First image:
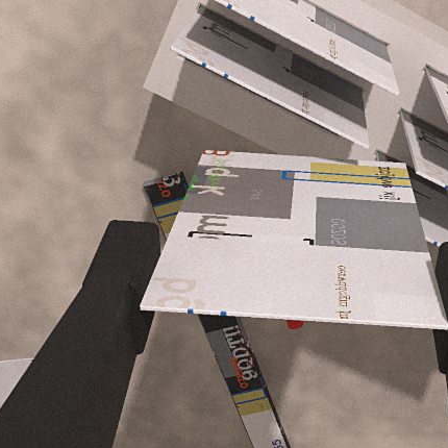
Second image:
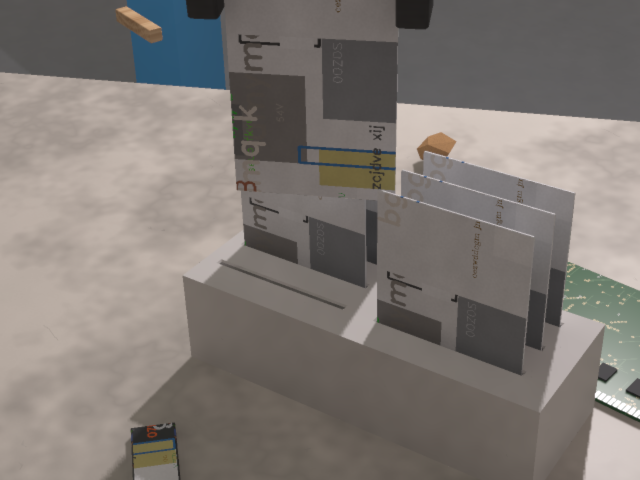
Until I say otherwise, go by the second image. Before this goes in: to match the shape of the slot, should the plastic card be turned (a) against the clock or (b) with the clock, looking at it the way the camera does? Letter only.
b

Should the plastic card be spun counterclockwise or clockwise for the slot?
Clockwise

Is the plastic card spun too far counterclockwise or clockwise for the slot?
Counterclockwise

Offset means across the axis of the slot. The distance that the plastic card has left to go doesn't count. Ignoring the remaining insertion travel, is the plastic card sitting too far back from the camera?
No.

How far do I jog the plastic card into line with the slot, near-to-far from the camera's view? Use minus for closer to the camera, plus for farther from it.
+7.8 mm

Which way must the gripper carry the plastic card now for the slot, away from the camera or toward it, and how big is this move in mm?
Away from the camera, 7.8 mm.

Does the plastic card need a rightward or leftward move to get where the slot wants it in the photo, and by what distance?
Leftward, 13.5 mm

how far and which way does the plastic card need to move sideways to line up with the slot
13.5 mm left

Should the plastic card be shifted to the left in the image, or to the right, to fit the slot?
It should be shifted to the left.
